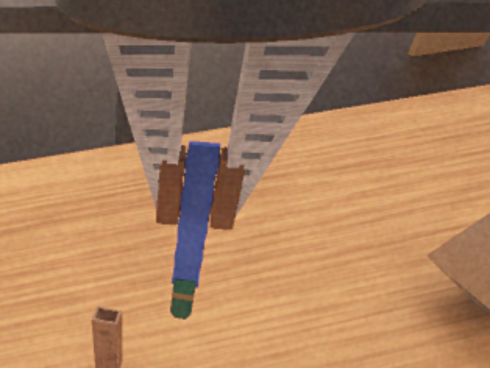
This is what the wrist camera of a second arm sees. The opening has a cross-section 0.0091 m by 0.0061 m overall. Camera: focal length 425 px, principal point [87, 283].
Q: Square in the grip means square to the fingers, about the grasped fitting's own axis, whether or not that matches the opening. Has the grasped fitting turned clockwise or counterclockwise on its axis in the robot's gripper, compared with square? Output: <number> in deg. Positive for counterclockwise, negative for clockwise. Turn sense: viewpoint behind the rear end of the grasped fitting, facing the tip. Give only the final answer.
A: -4
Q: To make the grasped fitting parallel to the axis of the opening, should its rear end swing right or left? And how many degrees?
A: left, 1°
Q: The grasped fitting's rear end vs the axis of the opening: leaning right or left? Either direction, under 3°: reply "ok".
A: ok
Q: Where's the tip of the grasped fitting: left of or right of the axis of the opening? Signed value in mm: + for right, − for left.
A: 31.0
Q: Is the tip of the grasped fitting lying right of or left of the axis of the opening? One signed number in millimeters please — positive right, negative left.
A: 31.0
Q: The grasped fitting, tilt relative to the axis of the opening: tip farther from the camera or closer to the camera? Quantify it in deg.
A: closer, 8°
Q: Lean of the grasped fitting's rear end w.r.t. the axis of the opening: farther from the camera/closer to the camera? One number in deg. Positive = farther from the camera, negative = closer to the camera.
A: 8
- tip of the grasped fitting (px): [180, 316]
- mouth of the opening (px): [106, 315]
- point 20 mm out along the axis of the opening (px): [105, 281]
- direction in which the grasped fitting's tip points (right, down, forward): [0.02, 0.80, 0.60]
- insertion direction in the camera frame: [0.06, 0.71, 0.70]
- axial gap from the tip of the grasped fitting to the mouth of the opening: 0.5 mm
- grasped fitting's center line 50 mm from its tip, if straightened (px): [193, 219]
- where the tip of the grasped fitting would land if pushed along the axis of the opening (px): [180, 317]
